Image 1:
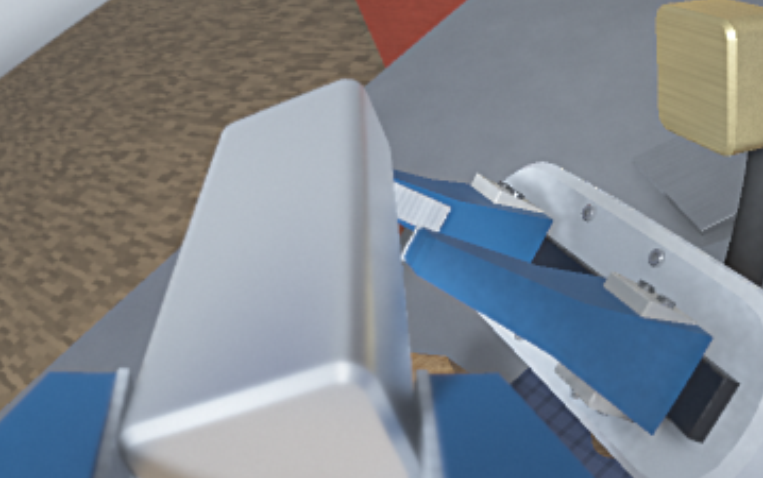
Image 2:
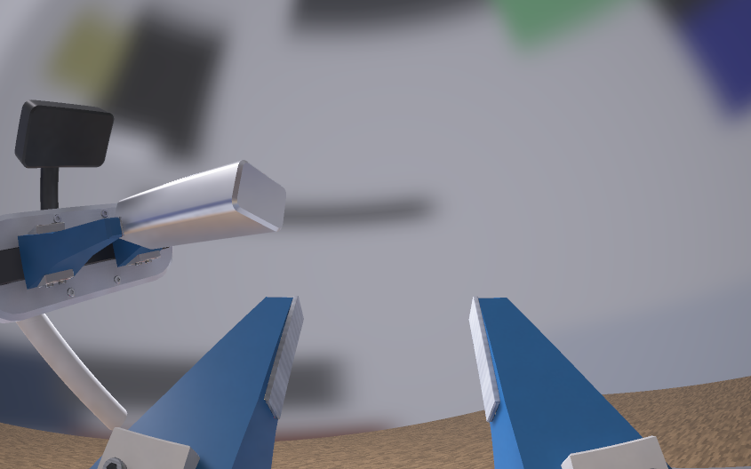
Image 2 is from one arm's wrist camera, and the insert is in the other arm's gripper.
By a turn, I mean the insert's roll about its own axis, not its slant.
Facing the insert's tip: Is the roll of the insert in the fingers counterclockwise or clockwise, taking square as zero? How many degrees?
24 degrees clockwise
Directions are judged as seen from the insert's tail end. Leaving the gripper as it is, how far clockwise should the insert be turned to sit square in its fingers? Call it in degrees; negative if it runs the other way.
24
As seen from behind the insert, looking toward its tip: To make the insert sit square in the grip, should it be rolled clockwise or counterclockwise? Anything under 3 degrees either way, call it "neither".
clockwise
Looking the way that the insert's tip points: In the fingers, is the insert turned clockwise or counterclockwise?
counterclockwise
